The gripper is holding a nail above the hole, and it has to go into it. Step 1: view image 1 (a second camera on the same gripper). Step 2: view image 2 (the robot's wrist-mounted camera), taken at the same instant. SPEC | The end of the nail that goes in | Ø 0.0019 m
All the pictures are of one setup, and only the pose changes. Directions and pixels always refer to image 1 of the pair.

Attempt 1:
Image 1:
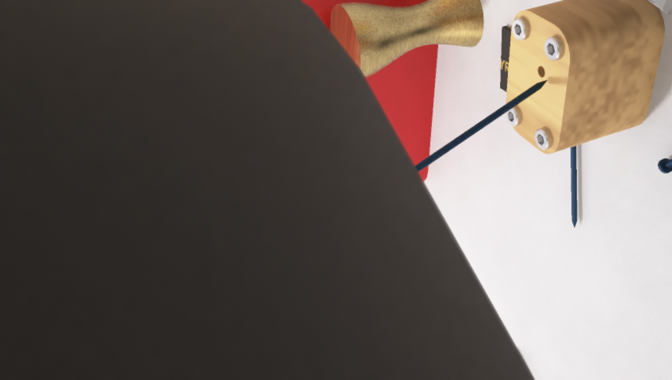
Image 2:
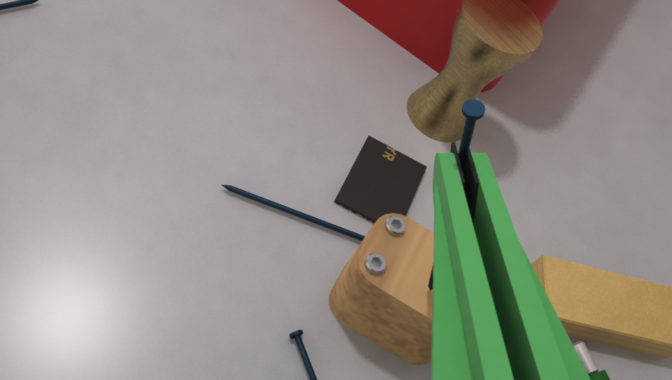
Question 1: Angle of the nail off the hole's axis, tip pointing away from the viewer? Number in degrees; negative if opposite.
-4
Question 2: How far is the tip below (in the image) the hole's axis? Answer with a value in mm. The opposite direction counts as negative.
2.6
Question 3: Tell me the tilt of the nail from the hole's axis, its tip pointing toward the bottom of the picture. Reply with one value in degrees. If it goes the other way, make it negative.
-17
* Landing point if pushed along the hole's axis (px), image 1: [547, 80]

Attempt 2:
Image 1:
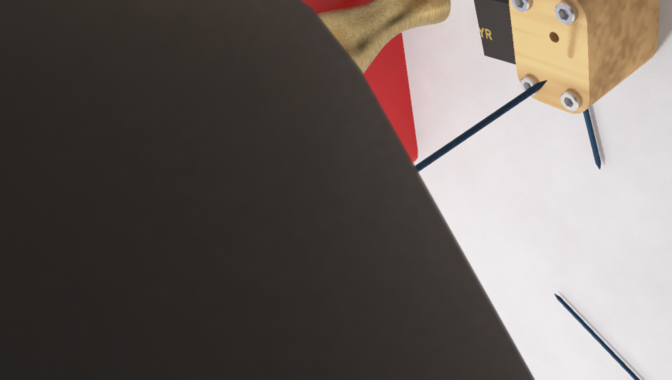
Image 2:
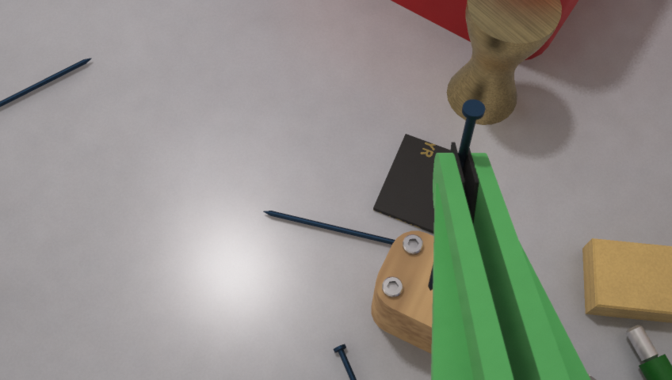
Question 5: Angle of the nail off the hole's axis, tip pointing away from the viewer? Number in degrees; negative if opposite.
-9
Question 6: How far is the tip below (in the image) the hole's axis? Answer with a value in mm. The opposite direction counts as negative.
8.1
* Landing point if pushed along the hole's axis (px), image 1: [565, 66]
